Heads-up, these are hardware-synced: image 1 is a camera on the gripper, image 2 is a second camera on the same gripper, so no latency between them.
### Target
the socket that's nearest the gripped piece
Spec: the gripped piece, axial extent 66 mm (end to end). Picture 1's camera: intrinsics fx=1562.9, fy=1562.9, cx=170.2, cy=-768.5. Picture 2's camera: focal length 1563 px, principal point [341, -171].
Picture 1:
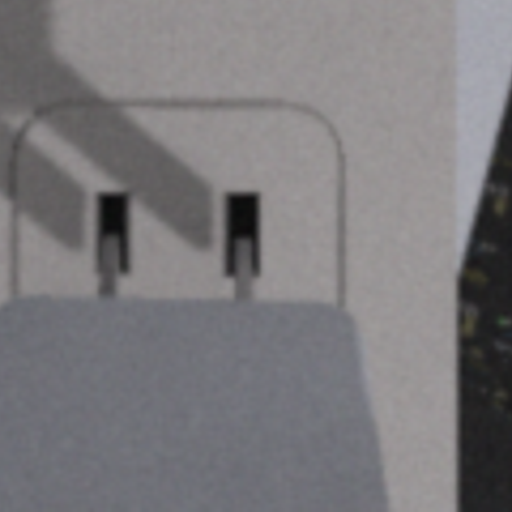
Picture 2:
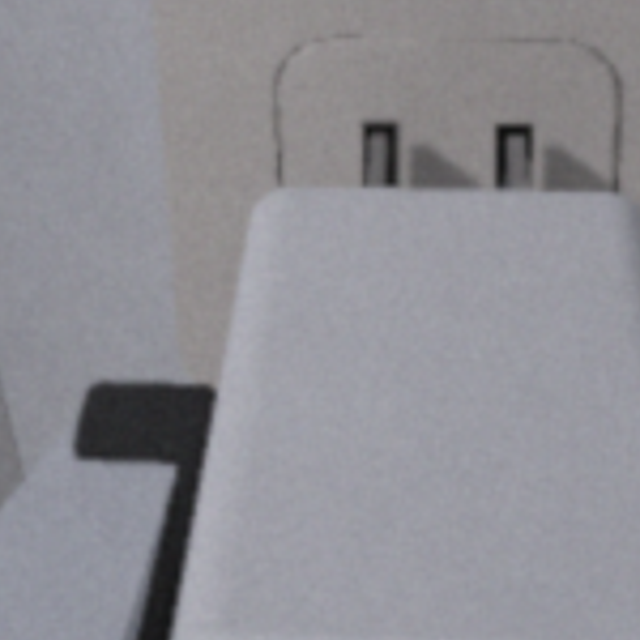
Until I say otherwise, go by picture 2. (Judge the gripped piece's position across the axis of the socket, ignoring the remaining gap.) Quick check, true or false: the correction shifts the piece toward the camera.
False
